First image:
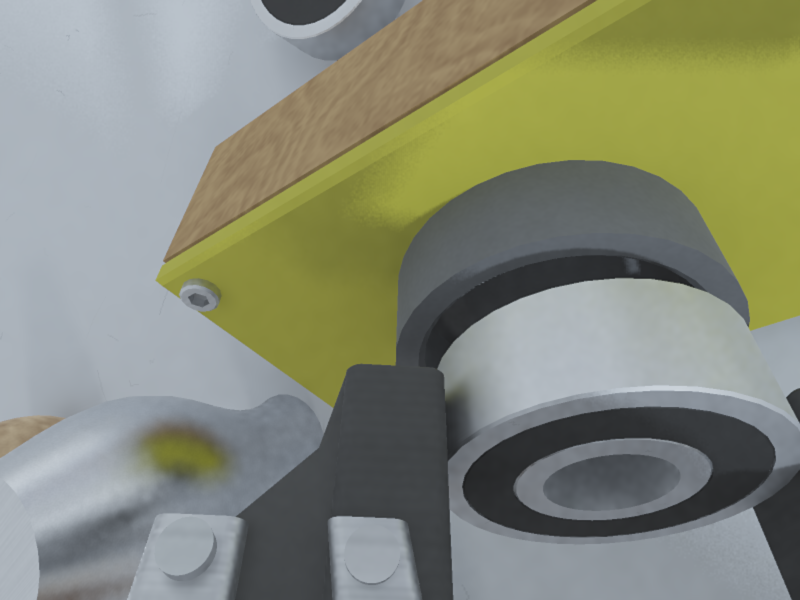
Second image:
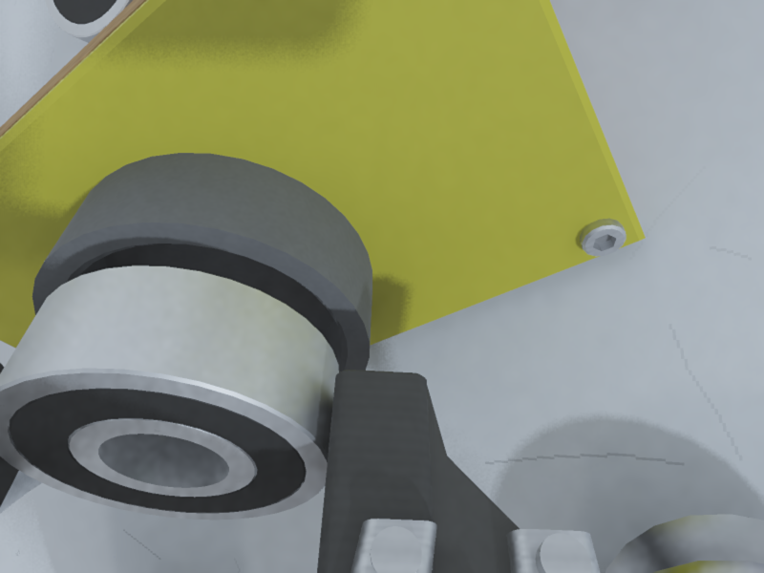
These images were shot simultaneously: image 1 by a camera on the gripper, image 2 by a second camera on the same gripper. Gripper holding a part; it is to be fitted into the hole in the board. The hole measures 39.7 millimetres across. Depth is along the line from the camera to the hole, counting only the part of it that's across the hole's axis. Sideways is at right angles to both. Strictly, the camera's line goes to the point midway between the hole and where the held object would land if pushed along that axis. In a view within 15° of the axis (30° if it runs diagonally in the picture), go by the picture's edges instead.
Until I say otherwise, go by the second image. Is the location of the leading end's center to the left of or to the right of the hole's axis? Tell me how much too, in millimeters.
1.0 mm left

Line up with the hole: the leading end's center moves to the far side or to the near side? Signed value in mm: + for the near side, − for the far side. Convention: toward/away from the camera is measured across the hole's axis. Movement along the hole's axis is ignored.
-4.1

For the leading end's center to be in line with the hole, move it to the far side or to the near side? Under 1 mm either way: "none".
far side

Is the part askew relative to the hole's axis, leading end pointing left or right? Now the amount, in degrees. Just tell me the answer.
0 degrees

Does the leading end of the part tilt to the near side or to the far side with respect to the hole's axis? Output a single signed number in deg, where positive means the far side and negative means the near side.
0

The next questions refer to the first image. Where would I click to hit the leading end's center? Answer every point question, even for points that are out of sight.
(585, 384)

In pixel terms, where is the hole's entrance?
(563, 361)

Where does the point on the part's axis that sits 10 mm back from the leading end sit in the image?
(602, 456)

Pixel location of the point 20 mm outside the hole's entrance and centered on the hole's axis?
(593, 498)

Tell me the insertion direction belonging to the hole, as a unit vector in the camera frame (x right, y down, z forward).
[0.02, -0.74, 0.68]

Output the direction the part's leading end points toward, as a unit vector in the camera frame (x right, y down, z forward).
[0.02, -0.74, 0.68]

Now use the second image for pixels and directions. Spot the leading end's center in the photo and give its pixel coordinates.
(195, 367)

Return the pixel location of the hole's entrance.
(209, 345)

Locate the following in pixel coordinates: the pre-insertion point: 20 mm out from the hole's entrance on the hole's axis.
(170, 476)

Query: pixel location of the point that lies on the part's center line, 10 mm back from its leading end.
(173, 436)

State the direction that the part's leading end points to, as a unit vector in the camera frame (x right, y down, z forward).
[0.02, -0.74, 0.68]

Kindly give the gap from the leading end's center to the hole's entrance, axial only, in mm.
6.7

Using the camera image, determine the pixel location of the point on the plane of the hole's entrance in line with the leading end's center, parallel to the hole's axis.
(207, 328)

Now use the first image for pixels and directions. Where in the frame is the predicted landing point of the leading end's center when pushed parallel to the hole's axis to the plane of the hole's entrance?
(574, 343)
